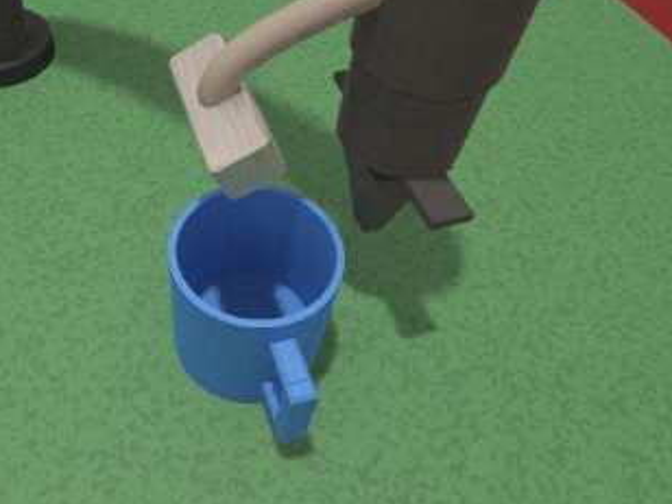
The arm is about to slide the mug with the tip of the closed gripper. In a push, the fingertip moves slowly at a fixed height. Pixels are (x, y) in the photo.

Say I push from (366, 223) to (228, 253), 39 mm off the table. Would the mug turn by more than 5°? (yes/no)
yes
